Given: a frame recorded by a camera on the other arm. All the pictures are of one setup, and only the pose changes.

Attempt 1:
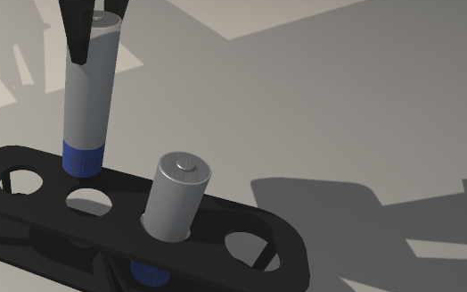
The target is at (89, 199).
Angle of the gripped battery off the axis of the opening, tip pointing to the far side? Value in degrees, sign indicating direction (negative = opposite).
0
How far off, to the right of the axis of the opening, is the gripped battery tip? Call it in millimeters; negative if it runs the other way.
-4.6

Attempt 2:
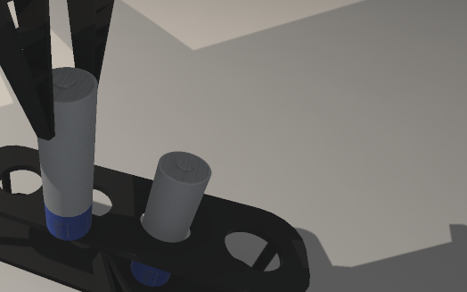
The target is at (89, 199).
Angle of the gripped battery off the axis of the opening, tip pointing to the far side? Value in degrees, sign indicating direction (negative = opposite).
5
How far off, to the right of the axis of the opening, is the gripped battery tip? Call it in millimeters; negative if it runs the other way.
-7.6

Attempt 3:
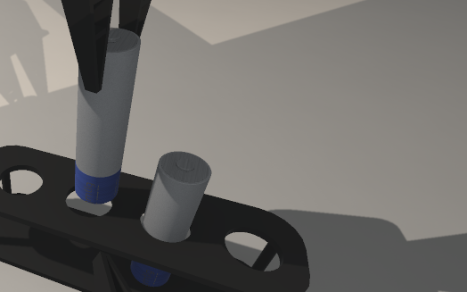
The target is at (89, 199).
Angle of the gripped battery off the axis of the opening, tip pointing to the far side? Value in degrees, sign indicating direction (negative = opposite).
3
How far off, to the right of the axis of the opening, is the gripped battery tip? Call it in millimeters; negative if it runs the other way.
2.4

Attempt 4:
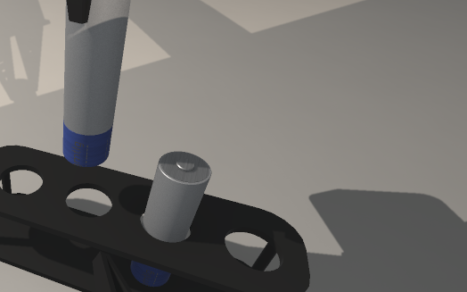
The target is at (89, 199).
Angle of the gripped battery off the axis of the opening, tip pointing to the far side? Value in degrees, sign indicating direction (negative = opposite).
3
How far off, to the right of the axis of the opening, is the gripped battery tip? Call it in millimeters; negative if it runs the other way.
-3.4

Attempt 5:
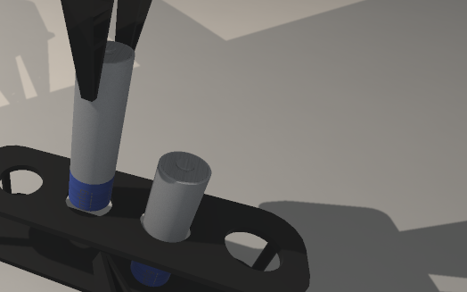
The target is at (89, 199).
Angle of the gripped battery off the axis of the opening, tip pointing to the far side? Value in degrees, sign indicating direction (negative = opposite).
0
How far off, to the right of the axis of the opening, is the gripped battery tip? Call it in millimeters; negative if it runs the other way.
0.0

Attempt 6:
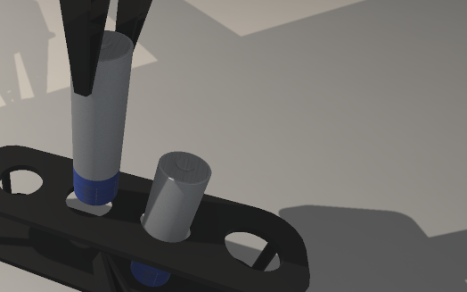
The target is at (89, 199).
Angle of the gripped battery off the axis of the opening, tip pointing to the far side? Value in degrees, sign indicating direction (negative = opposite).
7
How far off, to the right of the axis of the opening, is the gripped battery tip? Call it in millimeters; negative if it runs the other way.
2.2

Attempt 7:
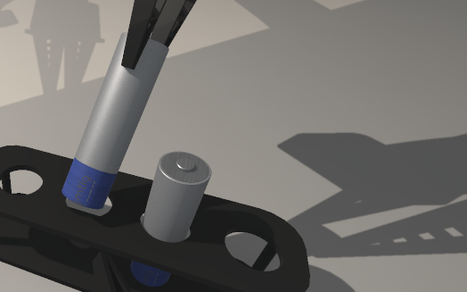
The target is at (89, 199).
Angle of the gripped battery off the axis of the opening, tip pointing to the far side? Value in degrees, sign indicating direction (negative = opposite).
-28
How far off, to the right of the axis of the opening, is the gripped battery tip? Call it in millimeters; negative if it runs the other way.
-2.9
